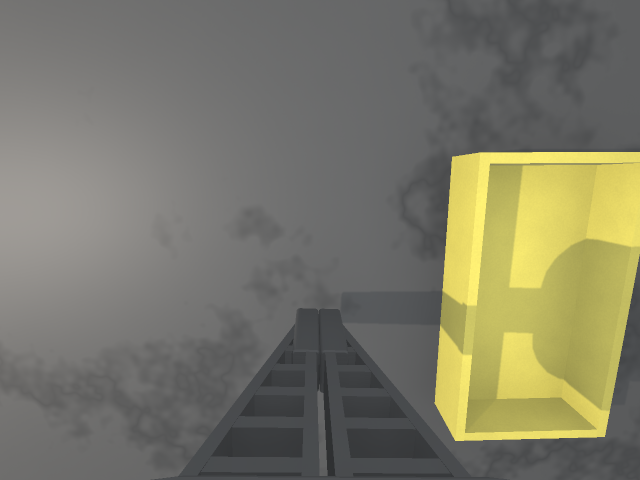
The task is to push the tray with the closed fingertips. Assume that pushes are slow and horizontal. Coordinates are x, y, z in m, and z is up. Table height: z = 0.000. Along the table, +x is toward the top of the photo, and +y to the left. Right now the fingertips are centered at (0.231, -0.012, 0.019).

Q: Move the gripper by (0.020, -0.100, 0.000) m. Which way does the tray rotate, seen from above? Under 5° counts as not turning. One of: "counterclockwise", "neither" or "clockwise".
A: clockwise
